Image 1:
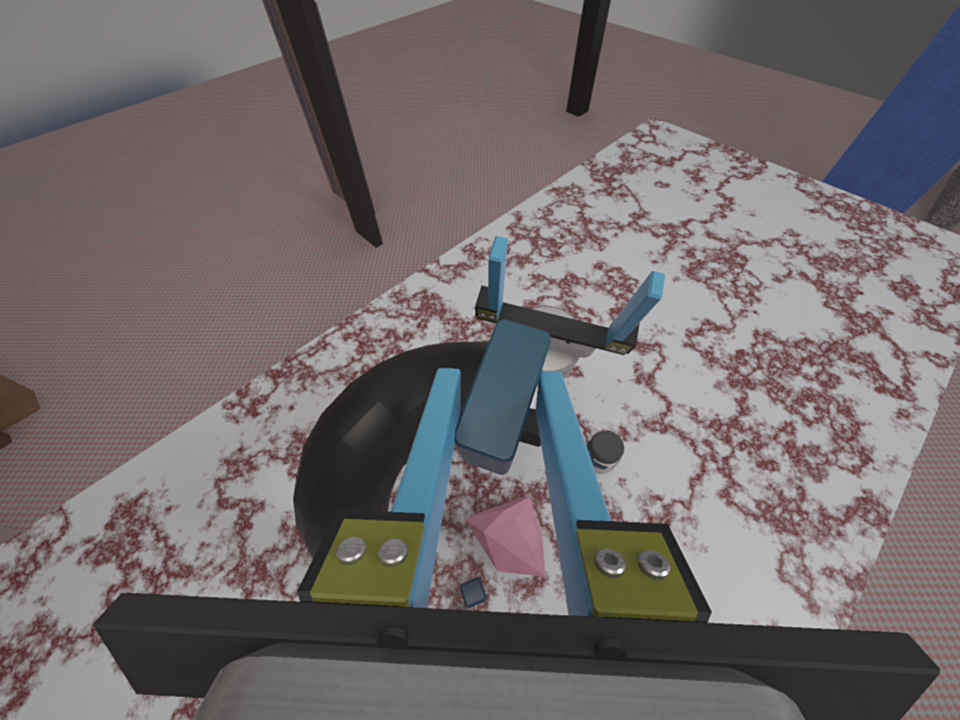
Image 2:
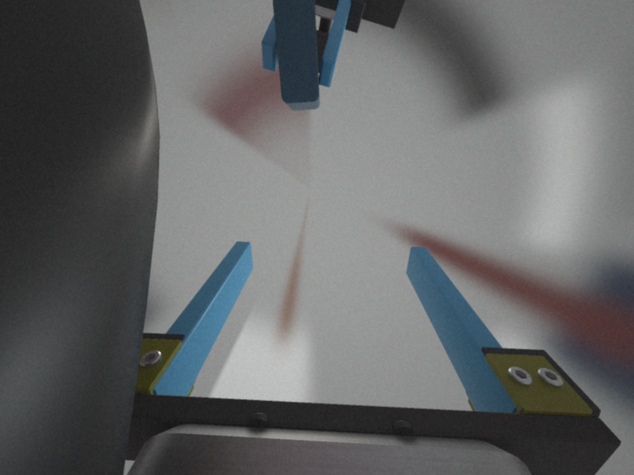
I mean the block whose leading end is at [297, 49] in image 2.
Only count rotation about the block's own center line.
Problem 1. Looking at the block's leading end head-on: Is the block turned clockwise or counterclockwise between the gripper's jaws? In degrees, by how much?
counterclockwise, 17°
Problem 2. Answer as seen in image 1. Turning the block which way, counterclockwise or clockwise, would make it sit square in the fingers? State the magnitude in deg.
counterclockwise, 17°
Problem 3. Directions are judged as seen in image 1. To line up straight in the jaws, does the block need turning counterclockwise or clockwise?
counterclockwise
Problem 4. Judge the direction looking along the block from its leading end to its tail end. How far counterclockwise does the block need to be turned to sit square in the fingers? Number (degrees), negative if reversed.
-17
